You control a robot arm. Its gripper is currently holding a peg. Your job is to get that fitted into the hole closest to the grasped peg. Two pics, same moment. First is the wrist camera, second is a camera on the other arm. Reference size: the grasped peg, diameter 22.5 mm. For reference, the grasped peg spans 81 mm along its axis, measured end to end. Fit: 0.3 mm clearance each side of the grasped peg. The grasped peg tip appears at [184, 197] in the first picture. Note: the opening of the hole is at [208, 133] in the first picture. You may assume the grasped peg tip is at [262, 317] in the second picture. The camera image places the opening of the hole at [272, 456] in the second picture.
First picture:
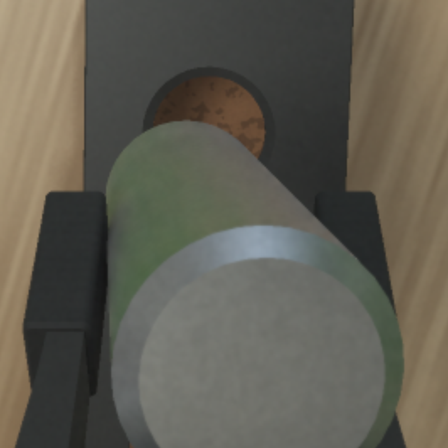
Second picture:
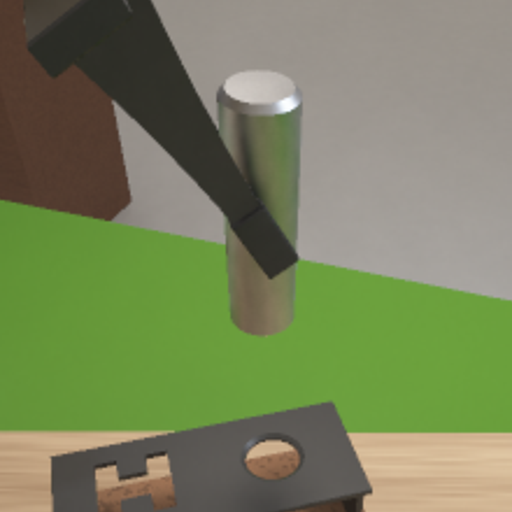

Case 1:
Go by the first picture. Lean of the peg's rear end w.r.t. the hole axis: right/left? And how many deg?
Right, 5 deg
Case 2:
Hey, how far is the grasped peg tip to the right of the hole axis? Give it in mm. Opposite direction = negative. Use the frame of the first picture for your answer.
-3
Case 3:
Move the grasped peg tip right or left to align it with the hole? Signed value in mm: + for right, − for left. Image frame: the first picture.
3
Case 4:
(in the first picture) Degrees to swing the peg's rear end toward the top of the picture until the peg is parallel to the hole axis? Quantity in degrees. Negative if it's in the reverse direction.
0
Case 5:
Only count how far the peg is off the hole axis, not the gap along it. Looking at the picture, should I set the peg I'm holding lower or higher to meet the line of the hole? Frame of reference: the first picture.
higher
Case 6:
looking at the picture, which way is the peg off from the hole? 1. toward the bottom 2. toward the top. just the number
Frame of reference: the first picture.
1
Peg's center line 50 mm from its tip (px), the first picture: [220, 281]
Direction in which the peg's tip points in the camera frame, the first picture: [-0.10, -0.15, 0.98]
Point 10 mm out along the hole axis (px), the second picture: [271, 440]
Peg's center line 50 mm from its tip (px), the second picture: [260, 191]
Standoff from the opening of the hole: 71 mm
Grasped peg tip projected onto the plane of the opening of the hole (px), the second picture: [268, 450]
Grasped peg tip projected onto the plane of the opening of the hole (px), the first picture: [192, 136]
